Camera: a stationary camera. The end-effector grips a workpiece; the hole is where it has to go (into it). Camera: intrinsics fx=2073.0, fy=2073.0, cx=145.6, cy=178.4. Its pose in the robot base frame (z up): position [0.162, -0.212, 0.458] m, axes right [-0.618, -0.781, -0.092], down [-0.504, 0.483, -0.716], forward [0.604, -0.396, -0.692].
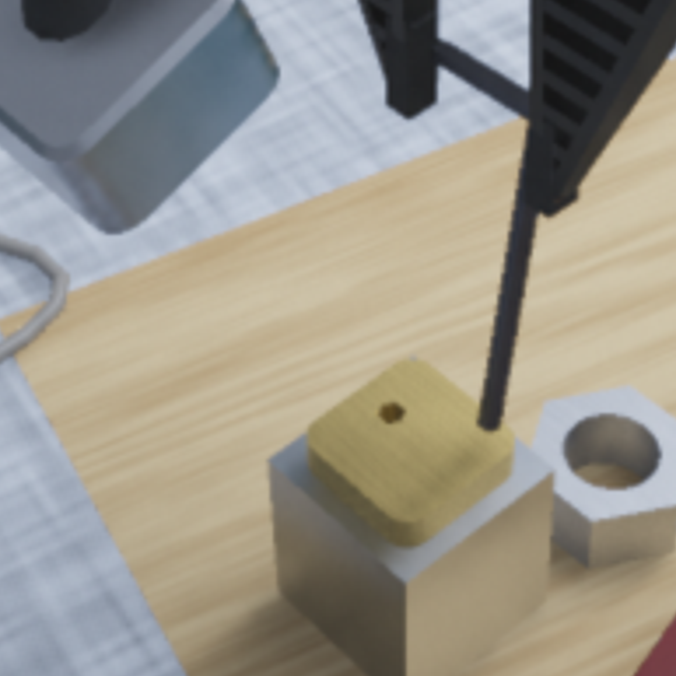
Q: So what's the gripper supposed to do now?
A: Swing the workpiece's tail end 6 deg left and 9 deg to the near side, pivoting on its tip. Move the workpiece 0.0221 m left and 0.0086 m to the far side. Then push it straight in.
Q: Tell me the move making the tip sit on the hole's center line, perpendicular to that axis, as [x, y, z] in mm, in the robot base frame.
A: [21.7, 9.7, 0.0]
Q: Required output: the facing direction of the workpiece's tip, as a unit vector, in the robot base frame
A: [-0.04, 0.19, -0.98]
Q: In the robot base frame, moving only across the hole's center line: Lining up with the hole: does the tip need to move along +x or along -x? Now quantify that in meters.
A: 0.0217 m +x
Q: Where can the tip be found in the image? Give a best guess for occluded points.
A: (489, 425)
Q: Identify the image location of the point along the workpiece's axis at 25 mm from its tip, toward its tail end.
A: (503, 339)
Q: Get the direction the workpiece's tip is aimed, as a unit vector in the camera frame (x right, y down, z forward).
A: [-0.03, 0.81, 0.58]
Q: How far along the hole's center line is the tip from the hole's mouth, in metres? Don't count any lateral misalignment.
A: 0.0069 m
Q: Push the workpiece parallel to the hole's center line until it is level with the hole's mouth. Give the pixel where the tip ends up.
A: (488, 444)
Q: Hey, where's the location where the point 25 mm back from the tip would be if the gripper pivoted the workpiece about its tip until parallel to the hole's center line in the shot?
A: (491, 351)
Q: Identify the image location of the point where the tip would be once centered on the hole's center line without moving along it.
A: (390, 393)
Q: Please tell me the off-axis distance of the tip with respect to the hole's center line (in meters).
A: 0.0237
